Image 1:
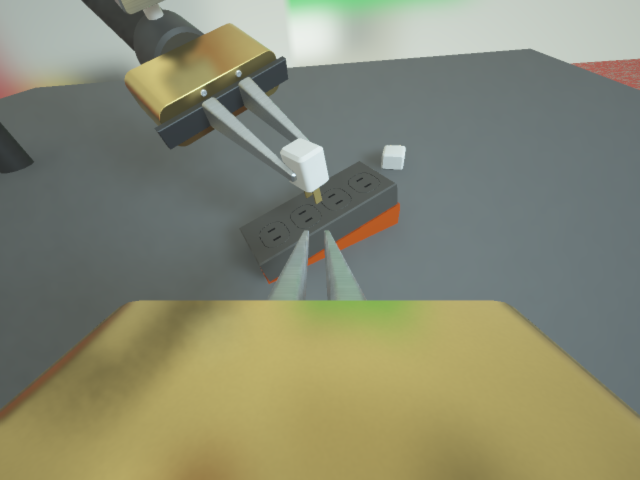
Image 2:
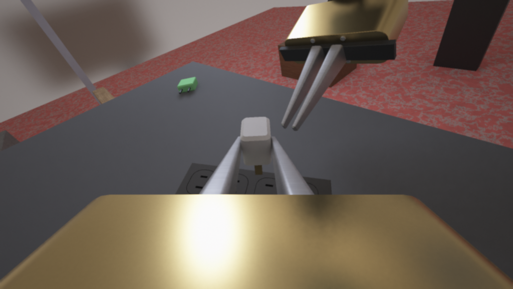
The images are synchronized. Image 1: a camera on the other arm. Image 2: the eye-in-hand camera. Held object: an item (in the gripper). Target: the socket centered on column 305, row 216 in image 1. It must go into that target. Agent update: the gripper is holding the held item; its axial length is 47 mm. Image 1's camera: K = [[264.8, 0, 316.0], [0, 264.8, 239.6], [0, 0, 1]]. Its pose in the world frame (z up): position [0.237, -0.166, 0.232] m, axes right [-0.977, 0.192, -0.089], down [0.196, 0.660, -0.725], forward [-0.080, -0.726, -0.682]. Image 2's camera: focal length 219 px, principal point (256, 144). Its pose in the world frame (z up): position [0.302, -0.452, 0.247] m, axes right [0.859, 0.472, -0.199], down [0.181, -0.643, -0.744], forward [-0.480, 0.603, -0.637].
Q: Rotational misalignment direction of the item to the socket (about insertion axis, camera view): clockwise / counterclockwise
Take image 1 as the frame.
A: counterclockwise
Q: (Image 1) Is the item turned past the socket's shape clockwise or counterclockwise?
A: counterclockwise
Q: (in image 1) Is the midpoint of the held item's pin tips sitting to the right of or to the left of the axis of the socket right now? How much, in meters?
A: right, 0.012 m
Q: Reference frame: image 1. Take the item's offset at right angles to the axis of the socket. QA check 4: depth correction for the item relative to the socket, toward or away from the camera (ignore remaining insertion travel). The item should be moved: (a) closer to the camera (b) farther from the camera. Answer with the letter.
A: b
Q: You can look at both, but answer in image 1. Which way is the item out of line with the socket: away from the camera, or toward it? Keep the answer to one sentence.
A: It is out of line toward the camera.
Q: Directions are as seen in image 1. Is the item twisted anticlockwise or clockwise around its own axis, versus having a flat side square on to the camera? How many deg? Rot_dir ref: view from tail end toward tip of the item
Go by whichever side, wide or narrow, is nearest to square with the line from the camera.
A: anticlockwise, 31°
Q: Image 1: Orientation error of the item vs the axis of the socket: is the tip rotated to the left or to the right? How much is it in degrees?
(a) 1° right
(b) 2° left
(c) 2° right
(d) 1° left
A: b
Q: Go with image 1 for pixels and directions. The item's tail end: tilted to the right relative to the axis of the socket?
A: yes
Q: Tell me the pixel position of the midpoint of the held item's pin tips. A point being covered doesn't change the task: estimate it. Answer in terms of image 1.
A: (314, 199)
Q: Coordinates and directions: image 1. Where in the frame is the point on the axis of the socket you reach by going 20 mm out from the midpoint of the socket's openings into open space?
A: (299, 199)
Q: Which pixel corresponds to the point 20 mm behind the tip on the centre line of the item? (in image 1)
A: (308, 179)
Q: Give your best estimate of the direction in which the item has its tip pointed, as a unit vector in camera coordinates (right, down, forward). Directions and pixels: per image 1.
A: [0.20, 0.66, 0.72]
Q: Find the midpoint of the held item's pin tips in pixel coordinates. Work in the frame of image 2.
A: (258, 168)
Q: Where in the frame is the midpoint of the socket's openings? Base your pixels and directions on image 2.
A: (268, 191)
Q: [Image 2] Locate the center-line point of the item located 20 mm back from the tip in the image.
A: (257, 152)
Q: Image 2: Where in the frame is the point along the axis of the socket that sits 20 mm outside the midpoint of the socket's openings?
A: (268, 177)
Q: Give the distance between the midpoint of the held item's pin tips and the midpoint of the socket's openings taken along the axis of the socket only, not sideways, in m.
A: 0.019 m
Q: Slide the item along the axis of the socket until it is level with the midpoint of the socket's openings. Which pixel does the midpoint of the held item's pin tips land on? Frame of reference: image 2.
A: (259, 182)
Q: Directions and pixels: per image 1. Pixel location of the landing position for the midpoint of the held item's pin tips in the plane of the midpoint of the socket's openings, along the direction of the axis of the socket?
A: (319, 215)
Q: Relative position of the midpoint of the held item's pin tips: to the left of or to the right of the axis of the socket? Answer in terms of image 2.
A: left
